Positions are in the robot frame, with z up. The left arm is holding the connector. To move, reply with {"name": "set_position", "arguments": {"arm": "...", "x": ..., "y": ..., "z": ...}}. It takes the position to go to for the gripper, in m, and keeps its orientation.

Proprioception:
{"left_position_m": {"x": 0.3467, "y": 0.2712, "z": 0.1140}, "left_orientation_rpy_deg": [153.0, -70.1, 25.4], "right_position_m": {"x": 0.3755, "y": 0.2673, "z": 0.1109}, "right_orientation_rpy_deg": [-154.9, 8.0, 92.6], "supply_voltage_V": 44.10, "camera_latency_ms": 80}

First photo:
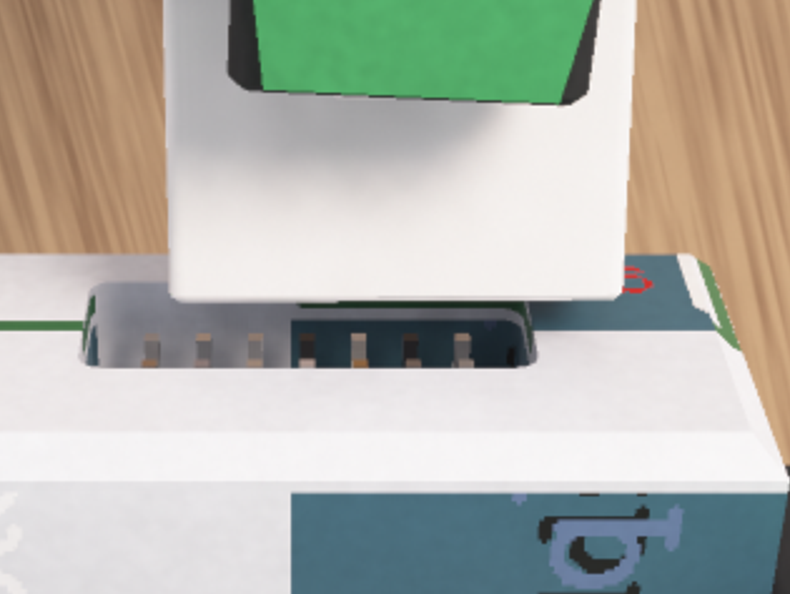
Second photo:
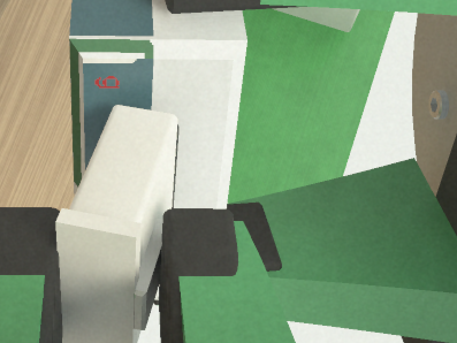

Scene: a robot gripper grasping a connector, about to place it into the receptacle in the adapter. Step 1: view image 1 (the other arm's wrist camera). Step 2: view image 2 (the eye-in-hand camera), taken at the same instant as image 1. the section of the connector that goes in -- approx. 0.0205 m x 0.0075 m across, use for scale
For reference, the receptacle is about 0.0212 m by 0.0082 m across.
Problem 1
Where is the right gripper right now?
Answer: {"x": 0.3755, "y": 0.2673, "z": 0.1109}
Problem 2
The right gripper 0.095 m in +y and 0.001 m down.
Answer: {"name": "set_position", "arguments": {"arm": "right", "x": 0.3755, "y": 0.3623, "z": 0.1099}}
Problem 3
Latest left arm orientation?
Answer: [153.0, -70.1, 25.4]
